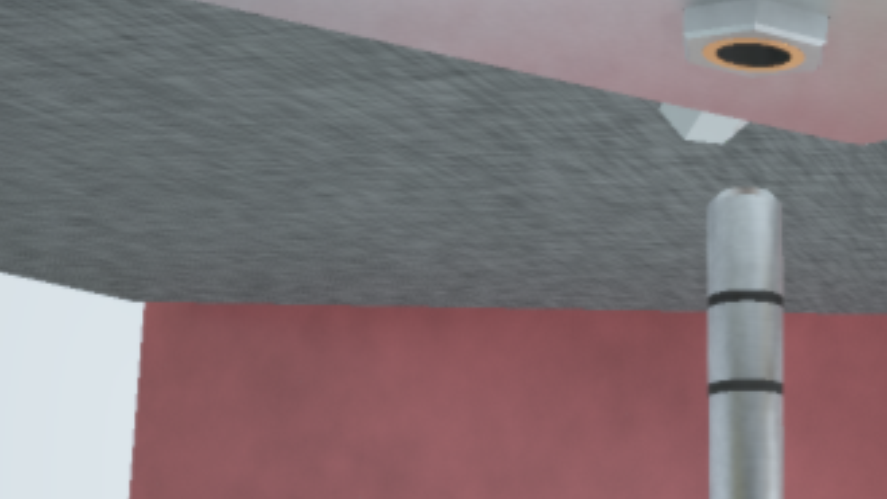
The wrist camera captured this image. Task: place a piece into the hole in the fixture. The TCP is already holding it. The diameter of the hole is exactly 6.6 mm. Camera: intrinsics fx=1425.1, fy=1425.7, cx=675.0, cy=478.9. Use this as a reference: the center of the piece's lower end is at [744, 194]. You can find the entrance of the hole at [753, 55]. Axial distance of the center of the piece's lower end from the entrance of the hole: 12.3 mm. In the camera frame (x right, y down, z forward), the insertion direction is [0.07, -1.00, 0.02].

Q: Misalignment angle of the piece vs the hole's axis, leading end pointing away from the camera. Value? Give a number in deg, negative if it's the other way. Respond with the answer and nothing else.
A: 5
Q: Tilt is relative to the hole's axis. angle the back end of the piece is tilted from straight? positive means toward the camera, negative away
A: +5°
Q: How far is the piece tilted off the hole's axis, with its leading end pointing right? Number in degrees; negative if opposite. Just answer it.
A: -4
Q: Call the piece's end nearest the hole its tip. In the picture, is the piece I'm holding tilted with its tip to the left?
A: Yes
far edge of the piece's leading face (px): [744, 202]
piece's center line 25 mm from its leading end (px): [746, 485]
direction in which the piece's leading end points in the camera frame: [0.00, -0.99, 0.10]
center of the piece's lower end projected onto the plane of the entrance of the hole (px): [754, 52]
